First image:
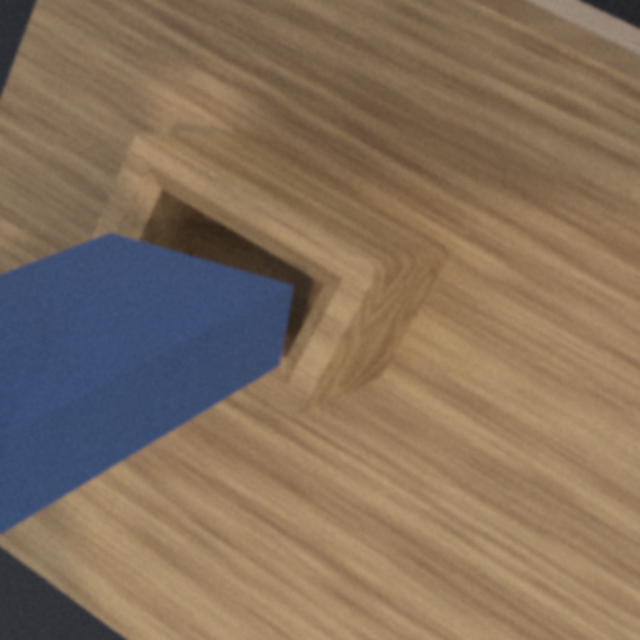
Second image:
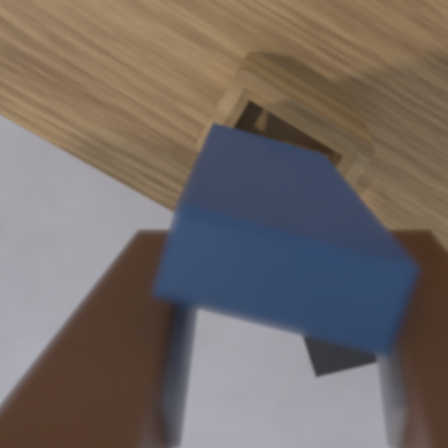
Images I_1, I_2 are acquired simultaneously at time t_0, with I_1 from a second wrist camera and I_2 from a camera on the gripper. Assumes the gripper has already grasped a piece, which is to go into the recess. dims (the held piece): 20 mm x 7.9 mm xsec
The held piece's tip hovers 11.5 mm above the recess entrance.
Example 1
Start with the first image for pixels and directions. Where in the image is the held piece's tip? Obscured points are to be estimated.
x=197, y=295

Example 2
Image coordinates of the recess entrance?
x=215, y=274

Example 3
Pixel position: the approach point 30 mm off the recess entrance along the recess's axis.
x=65, y=303

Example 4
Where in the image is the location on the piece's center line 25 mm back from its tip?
x=45, y=368

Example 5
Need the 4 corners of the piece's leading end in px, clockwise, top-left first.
x=120, y=240, x=288, y=289, x=277, y=353, x=114, y=301

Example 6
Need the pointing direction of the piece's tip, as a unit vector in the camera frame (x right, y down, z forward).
[0.58, -0.36, 0.73]

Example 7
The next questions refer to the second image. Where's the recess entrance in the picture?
x=285, y=149

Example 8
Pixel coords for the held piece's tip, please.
x=262, y=159

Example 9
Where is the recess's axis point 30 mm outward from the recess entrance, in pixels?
x=278, y=200

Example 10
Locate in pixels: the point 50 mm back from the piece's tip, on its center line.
x=273, y=217

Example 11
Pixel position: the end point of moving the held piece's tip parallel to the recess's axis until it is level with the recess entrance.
x=266, y=143

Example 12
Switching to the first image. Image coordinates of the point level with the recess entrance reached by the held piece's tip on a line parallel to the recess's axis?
x=247, y=284

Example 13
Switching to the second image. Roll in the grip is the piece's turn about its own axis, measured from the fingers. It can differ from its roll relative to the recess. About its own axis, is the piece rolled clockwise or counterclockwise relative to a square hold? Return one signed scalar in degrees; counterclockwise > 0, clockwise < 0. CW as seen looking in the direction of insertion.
-16

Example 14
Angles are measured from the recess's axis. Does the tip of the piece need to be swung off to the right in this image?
Yes.

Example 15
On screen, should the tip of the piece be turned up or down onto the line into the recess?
up

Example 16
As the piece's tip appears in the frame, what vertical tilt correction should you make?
Tip tilted up

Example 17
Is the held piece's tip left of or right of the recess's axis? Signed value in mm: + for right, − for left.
-3.5

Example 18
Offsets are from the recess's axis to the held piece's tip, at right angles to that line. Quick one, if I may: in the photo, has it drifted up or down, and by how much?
Up, 1.2 mm

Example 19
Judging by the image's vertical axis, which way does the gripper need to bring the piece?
Down

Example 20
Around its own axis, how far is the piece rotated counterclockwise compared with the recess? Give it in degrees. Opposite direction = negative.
15

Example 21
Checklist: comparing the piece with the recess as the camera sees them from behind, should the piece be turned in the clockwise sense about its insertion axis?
Yes

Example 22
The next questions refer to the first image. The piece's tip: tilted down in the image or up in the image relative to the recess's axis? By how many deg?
up, 7°

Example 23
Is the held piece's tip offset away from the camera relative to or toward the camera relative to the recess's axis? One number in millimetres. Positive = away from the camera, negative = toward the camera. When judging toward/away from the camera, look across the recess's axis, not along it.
-3.3

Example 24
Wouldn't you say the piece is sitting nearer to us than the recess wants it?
Yes
